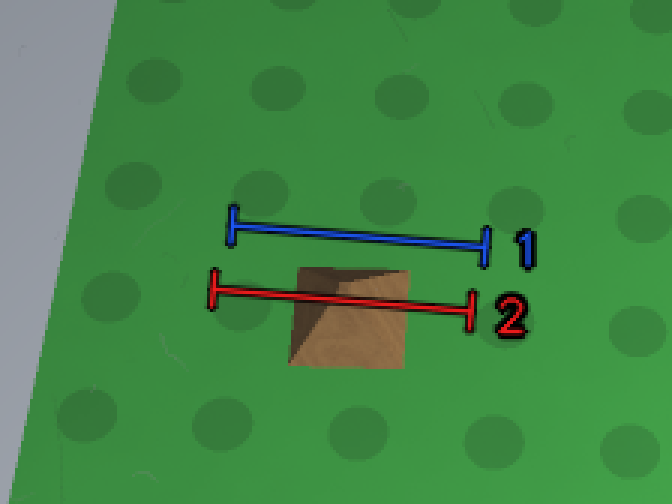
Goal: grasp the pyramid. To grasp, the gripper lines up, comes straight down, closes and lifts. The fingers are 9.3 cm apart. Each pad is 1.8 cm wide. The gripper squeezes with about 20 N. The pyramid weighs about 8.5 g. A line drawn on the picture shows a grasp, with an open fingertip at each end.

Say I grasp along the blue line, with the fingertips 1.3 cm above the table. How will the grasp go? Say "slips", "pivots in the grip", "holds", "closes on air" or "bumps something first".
closes on air
